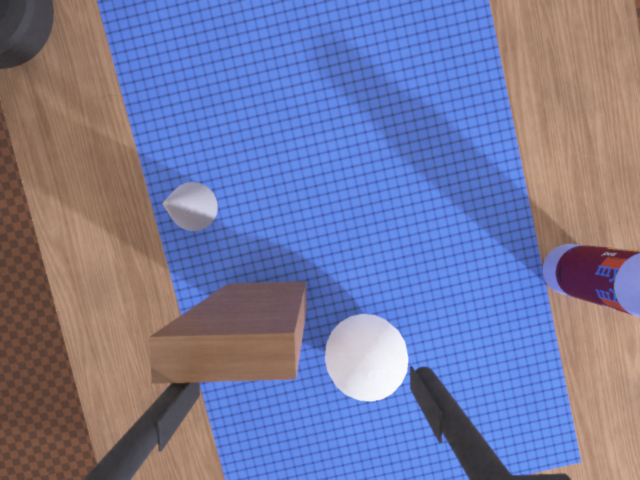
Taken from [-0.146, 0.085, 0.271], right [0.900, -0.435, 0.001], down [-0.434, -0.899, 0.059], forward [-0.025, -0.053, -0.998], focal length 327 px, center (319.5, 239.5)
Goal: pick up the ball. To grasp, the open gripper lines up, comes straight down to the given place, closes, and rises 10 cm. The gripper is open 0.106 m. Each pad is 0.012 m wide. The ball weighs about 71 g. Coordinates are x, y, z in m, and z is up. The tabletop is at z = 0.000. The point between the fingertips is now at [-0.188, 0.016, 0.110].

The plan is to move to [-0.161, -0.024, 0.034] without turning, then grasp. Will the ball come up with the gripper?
Yes
